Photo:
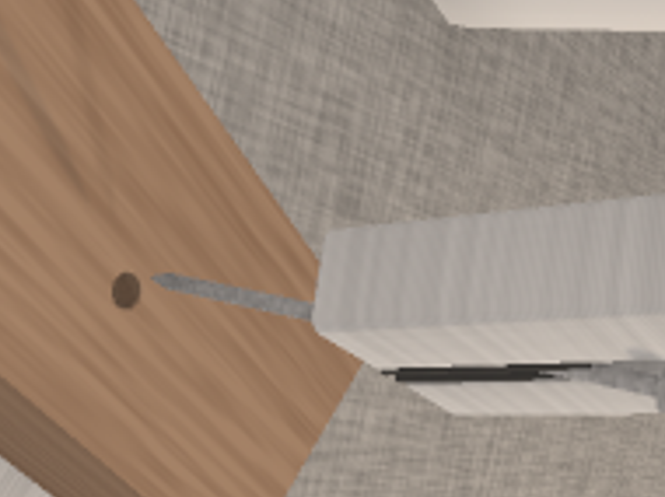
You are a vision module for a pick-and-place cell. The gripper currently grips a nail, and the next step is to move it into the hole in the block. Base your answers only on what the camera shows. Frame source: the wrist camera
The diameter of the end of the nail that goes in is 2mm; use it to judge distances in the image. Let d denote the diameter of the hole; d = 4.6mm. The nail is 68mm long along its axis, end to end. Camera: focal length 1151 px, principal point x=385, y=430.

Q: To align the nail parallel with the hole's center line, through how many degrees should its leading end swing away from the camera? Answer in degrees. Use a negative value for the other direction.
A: 1
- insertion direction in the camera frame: [-0.79, -0.22, 0.58]
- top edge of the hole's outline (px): x=131, y=272
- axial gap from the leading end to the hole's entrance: 4.6 mm
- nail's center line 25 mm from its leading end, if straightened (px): x=303, y=309
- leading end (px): x=151, y=277

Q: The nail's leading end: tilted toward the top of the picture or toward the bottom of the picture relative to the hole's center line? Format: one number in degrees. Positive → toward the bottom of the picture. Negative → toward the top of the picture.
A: 0
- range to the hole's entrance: 14.9 cm

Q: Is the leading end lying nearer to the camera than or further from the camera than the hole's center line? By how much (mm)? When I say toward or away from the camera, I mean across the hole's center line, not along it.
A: 0.8 mm nearer

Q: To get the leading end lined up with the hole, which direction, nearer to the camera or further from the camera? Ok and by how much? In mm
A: 0.8 mm further
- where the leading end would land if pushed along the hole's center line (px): x=126, y=272
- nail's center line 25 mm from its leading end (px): x=306, y=311

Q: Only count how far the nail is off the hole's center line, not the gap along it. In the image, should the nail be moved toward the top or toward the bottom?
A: Bottom

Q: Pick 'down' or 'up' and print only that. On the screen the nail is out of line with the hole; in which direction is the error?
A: up
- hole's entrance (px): x=127, y=290
